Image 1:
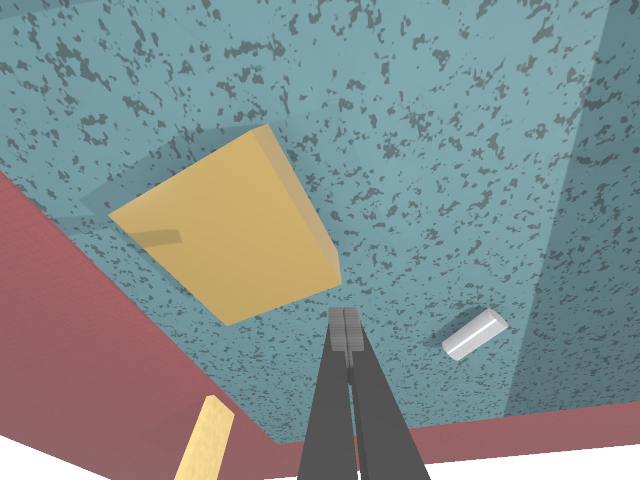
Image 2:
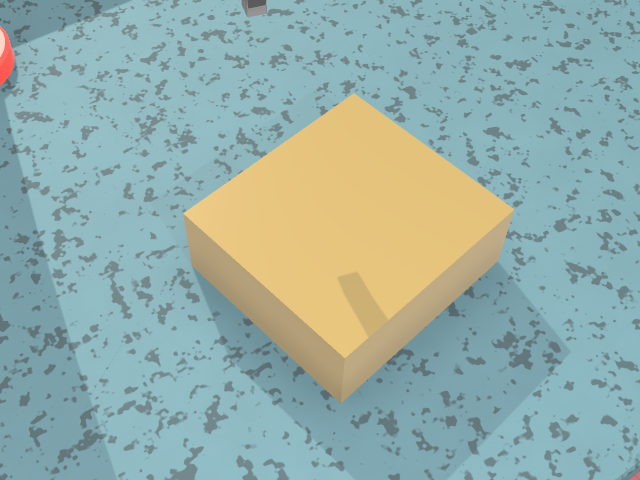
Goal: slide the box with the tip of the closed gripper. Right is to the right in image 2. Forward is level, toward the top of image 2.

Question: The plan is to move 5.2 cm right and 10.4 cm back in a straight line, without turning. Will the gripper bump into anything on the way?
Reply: No
